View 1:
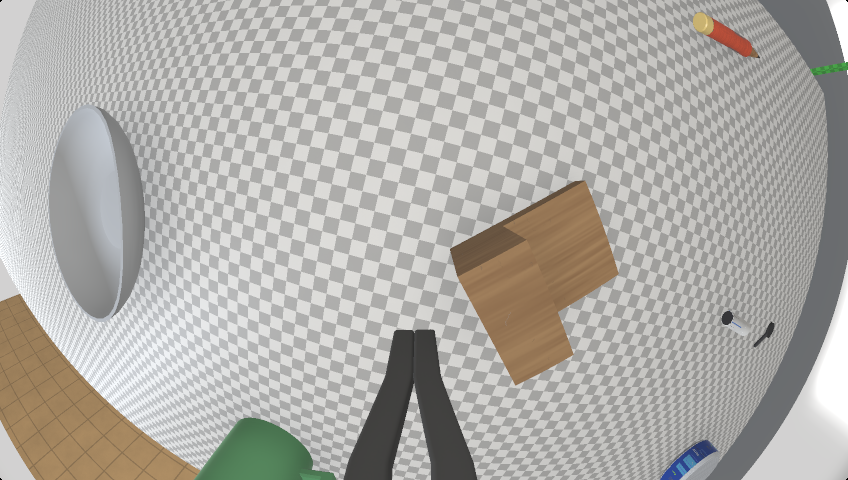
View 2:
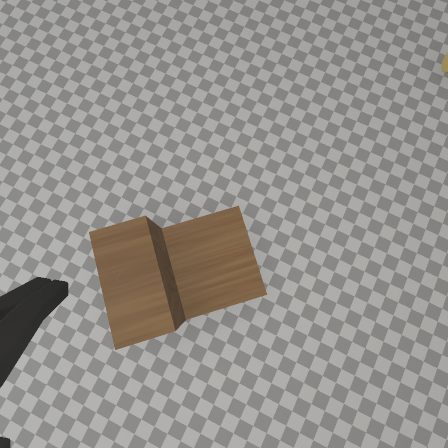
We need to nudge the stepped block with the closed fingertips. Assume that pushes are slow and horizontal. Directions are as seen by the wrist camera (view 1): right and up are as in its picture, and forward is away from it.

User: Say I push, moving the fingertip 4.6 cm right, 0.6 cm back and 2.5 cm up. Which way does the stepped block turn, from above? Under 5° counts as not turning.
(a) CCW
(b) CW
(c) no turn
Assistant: b

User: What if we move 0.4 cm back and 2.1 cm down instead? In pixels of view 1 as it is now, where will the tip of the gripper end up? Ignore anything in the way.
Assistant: [414, 380]

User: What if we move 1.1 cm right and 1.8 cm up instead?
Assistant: [440, 296]
